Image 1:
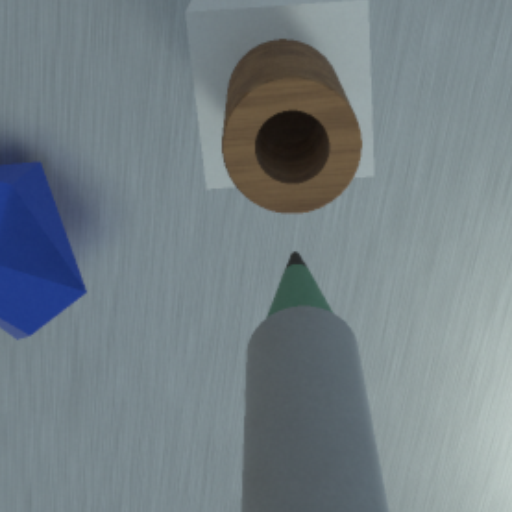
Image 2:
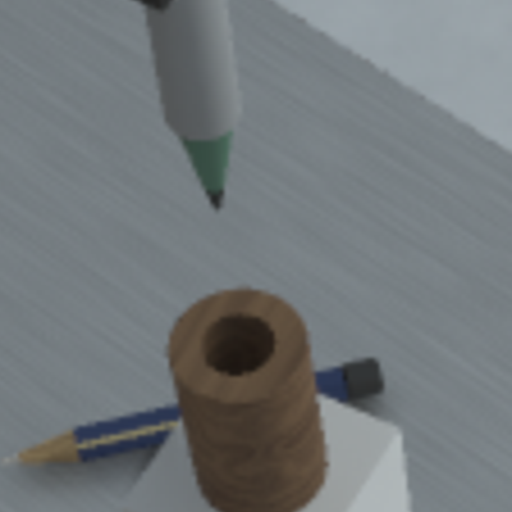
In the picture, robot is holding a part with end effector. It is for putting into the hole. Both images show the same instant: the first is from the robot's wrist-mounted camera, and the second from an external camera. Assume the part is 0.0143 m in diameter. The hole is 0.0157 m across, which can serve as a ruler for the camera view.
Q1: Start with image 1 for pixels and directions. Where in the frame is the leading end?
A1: (295, 255)
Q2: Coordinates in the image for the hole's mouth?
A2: (292, 147)
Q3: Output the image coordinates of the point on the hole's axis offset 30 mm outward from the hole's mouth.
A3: (299, 192)
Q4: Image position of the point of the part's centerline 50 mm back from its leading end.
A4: (309, 444)
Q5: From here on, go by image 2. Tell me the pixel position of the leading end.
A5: (217, 207)
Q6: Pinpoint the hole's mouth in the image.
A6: (237, 344)
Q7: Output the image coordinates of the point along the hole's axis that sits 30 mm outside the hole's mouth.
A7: (221, 260)
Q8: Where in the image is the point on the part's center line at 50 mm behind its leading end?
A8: (192, 46)
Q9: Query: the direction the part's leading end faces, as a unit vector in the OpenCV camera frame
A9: [-0.03, 0.51, 0.86]
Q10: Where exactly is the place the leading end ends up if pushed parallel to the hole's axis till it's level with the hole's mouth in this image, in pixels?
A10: (246, 357)
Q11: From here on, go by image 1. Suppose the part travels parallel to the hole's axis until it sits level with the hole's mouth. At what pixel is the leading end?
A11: (284, 163)
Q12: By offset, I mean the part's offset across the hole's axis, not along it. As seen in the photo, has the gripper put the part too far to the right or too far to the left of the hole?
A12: It has put it too far to the left.
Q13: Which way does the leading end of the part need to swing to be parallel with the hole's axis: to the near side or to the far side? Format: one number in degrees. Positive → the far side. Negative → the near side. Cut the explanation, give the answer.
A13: 2
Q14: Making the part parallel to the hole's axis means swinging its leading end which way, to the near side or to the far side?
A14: Far side
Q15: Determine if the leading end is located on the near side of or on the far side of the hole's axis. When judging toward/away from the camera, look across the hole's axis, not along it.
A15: Far side
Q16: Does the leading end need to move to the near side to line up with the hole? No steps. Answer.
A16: Yes
